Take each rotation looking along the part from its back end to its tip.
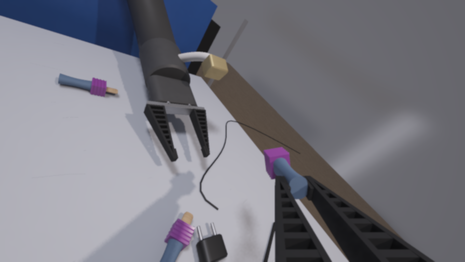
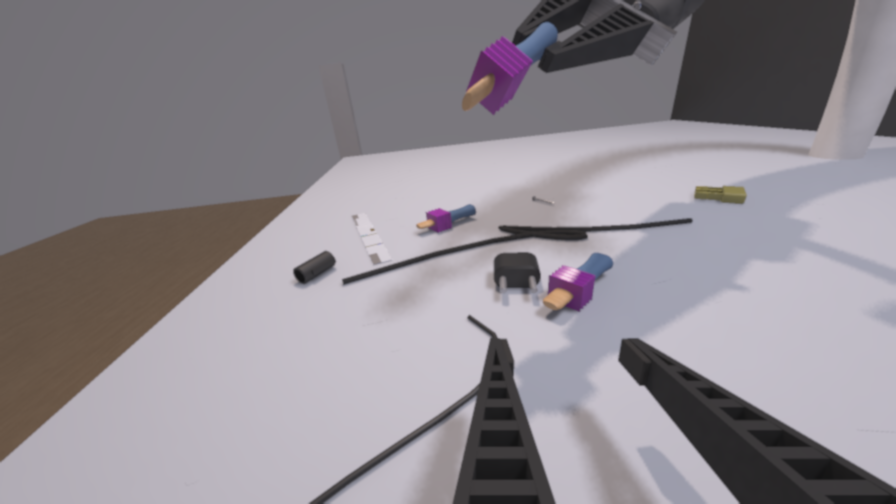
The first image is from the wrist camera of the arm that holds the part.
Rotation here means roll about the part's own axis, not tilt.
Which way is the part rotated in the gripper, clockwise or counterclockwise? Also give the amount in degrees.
counterclockwise, 9°

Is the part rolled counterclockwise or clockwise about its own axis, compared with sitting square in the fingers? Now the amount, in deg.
counterclockwise, 9°
